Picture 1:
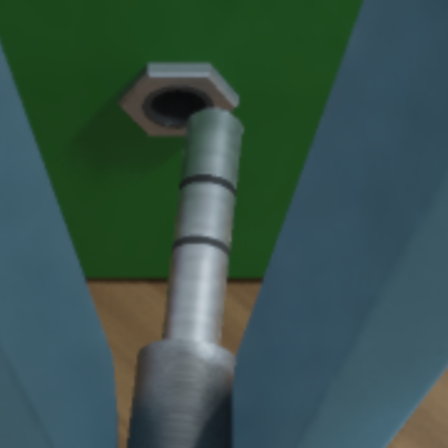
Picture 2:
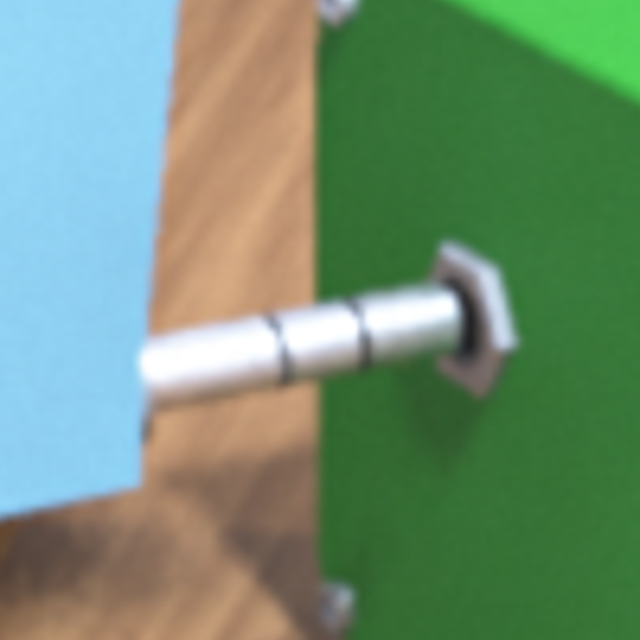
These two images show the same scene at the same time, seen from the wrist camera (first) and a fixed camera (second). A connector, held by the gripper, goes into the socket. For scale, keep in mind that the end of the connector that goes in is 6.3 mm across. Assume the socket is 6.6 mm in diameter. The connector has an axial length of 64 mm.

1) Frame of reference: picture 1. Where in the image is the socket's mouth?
(178, 107)
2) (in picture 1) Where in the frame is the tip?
(215, 119)
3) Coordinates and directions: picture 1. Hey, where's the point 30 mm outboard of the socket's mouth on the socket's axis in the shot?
(178, 341)
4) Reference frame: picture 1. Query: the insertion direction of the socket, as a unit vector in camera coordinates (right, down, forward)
[0.00, -0.95, 0.32]
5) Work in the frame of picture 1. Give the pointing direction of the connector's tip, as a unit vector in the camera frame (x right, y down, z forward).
[0.10, -0.95, 0.28]
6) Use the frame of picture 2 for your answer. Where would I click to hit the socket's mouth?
(459, 322)
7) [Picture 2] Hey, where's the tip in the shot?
(450, 316)
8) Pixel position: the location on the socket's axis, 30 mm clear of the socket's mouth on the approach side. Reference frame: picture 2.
(157, 385)
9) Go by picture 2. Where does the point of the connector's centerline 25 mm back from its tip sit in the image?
(184, 369)
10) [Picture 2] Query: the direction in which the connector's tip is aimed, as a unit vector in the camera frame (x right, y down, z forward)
[0.89, -0.24, 0.38]
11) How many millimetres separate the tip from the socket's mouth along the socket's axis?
3.4 mm
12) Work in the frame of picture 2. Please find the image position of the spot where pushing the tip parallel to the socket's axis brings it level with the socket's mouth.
(484, 309)
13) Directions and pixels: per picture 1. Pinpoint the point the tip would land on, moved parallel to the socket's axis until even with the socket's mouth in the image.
(214, 93)
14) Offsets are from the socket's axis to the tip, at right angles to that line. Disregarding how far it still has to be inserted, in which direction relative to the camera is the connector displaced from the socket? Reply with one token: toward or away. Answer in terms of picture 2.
toward
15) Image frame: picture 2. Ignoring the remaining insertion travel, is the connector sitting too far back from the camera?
No.
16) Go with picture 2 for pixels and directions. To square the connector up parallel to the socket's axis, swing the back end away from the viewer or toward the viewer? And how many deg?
toward, 6°
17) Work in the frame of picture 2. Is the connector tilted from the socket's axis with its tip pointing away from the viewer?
no
